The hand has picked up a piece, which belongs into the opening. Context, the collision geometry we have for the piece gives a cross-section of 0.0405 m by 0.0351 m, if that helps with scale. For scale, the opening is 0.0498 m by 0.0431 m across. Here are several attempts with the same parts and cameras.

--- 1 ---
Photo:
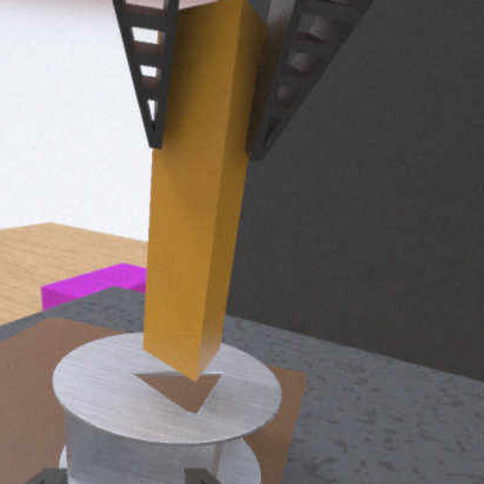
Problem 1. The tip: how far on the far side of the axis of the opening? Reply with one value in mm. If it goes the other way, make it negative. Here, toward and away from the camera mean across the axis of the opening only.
-0.6
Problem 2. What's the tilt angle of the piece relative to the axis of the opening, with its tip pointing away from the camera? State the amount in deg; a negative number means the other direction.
0
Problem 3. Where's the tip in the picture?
x=185, y=359

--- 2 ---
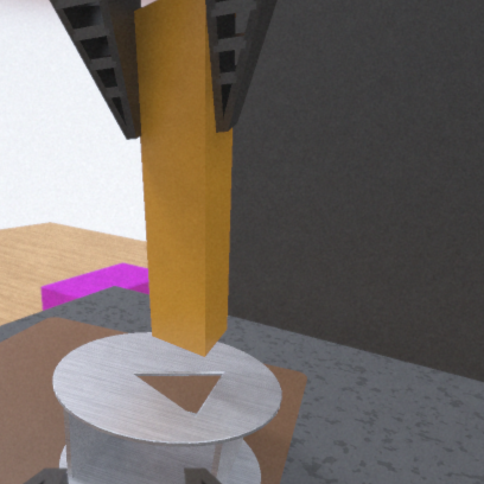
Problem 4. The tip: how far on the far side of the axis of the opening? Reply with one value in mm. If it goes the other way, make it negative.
9.3
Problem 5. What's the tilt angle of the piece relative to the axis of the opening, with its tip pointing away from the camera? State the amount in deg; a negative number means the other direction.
-2
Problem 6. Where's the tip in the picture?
x=194, y=340

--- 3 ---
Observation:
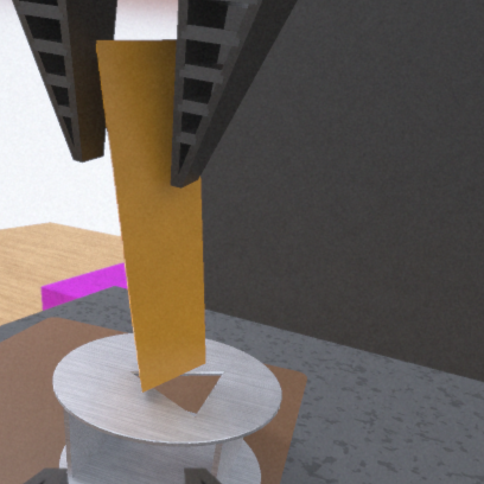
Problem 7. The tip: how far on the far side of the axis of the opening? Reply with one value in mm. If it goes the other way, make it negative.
3.9
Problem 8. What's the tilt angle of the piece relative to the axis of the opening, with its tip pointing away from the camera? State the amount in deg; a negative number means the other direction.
3
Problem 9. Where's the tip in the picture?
x=161, y=369

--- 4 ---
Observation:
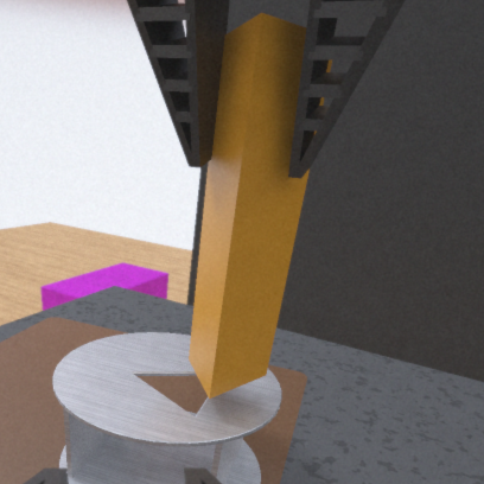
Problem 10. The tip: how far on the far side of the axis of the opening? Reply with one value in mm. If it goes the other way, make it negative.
-5.8
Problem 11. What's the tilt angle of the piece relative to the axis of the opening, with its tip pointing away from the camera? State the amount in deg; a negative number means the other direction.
0
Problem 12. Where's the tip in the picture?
x=221, y=376

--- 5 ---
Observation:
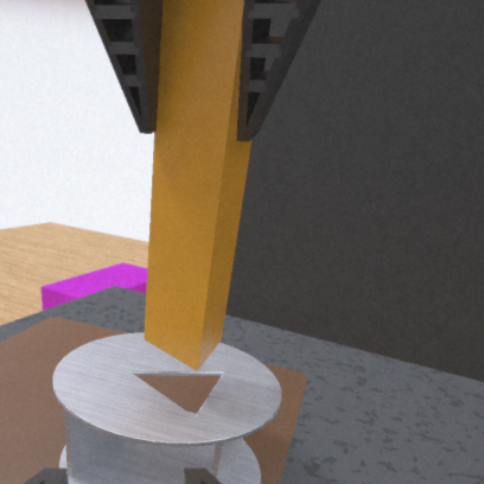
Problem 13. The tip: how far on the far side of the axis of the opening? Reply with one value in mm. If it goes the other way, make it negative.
0.0
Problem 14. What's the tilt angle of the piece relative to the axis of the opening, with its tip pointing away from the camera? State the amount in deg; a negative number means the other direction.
0
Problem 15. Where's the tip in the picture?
x=187, y=349

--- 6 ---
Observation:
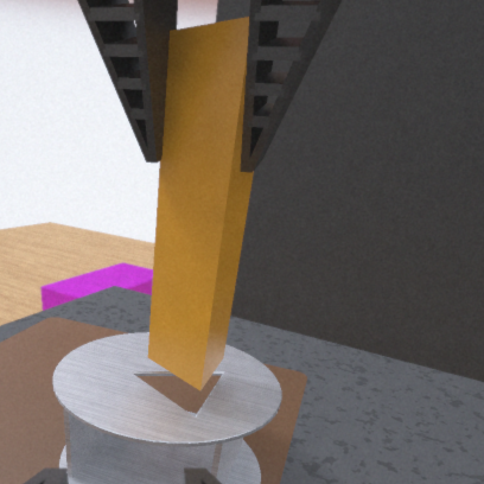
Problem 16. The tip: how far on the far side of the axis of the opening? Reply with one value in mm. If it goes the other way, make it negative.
-0.7
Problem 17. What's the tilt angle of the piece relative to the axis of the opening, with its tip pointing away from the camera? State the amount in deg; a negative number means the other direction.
0
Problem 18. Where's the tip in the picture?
x=190, y=368

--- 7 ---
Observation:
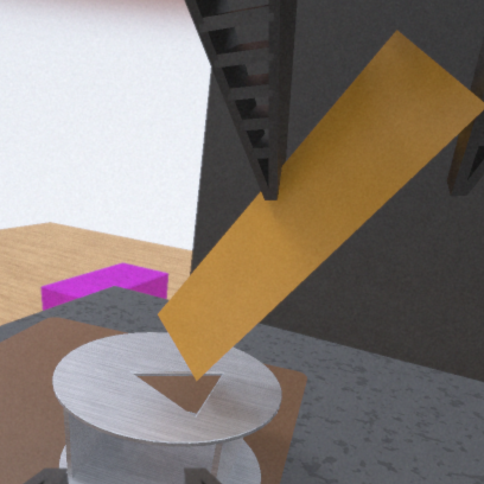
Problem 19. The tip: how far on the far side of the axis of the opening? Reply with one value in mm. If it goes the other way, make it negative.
0.4
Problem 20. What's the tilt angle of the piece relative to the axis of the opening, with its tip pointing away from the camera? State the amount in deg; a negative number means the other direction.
10
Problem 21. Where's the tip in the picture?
x=191, y=347

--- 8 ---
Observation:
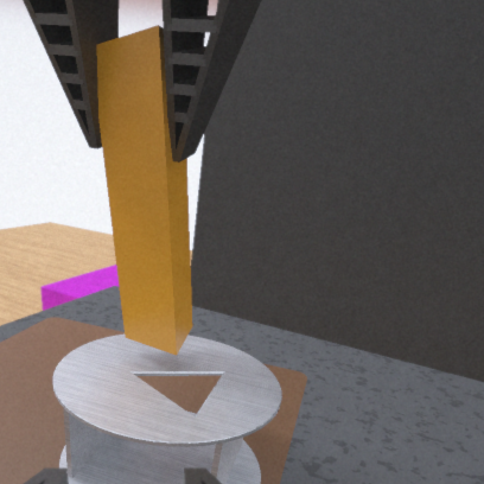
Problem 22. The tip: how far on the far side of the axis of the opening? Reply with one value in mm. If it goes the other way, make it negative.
29.0
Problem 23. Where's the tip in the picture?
x=164, y=339
